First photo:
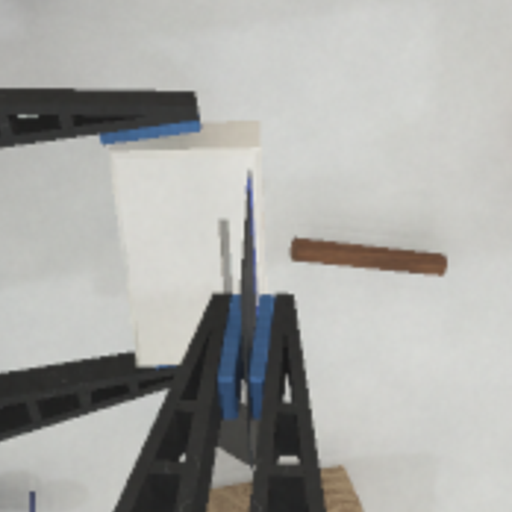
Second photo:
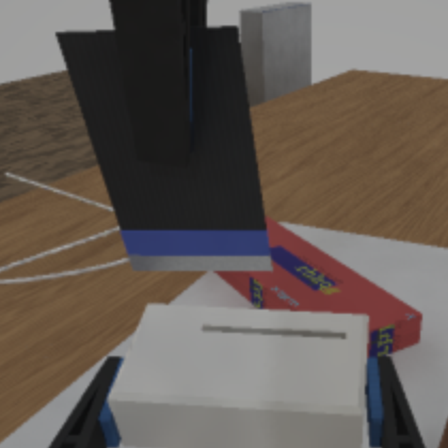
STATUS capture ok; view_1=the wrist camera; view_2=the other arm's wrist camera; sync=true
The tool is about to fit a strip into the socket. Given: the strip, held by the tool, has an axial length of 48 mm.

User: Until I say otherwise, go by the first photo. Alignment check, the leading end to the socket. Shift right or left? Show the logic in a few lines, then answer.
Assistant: Leading end at [253, 244], socket at [228, 286]
Gap along the axis ≈ 10.7 mm
Pushed straight in, it lands at [253, 218]
Its miss has a component of 23.8 px right
Scale that way ≈ 5.0 px/mm
Offset = 23.8 / 5.0 = 4.8 mm
Answer: Left

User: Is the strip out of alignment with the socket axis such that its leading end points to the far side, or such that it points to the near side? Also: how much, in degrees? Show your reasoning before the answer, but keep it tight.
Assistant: If it were straight, the strip would be seen about 28° from end-on
It's seen about 25° from end-on
Its tail end leans 28 - 25 = 3° to the near side, so its leading end points to the far side
Answer: 3° to the far side

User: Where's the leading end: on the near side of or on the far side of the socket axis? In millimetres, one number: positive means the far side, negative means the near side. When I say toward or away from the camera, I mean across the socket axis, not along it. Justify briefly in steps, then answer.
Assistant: The first photo: leading end at [253, 244], socket at [228, 286]
The second photo: leading end at [202, 269], socket at [274, 331]
Let g be the gap along the axis, d the offset away from the first photo's camera, and s the offset to the right in the first photo
s ≈ 4.8 mm
In the first photo it looks -8.2 mm out along the axis: 0.51 g + 0.86 d - 0.02 s = -8.2
In the second photo it looks 13.8 mm out along the axis: 0.73 g - 0.18 d + 0.66 s = 13.8
Solving: g = 10.7 mm, d = -15.8 mm
Answer: -15.8

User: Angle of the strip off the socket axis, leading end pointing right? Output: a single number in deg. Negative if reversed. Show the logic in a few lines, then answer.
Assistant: Leading end at [253, 244]
30 mm back along its center line: [249, 323]
If it were straight, that would be at [253, 331]
The difference has a component of 3.9 px left
At about 6.33 px/mm, that's 3.9 / 6.33 = 0.6 mm
Its tail end leans asin(0.6 / 30) = 1° that way, so its leading end points right
Answer: 1

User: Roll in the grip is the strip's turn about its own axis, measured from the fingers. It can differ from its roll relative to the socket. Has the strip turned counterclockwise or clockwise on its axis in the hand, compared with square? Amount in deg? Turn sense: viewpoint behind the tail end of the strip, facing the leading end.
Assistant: 1° counterclockwise
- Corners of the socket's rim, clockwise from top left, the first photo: [218, 220], [227, 219], [236, 348], [228, 348]
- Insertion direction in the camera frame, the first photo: [-0.11, -0.50, 0.86]
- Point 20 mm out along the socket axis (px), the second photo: [268, 254]
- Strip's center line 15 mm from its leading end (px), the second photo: [187, 208]
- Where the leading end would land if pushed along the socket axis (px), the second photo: [208, 308]

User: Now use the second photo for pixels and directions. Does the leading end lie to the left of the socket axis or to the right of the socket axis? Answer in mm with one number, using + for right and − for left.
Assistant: -13.3

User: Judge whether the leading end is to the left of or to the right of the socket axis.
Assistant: Left
